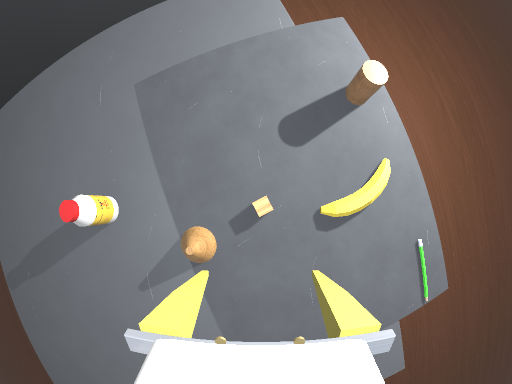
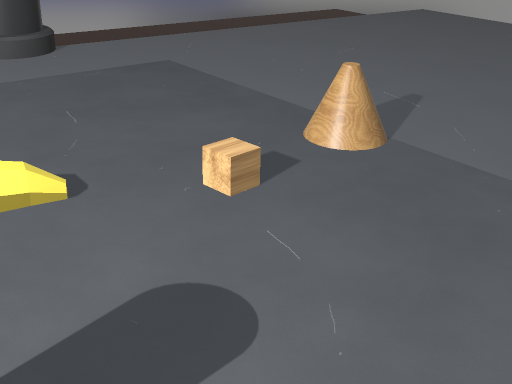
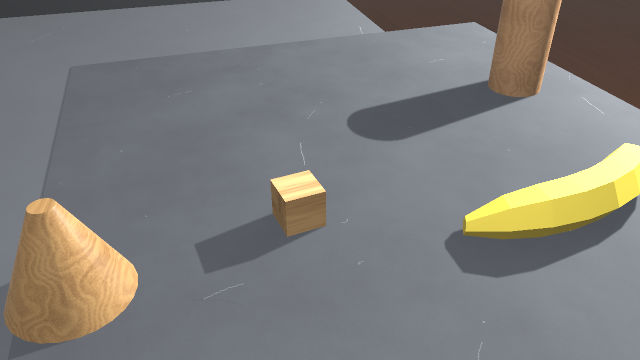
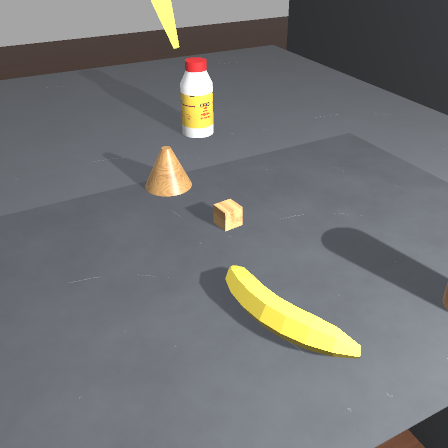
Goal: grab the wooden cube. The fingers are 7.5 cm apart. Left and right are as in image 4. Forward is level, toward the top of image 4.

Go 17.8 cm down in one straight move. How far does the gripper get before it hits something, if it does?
All the way
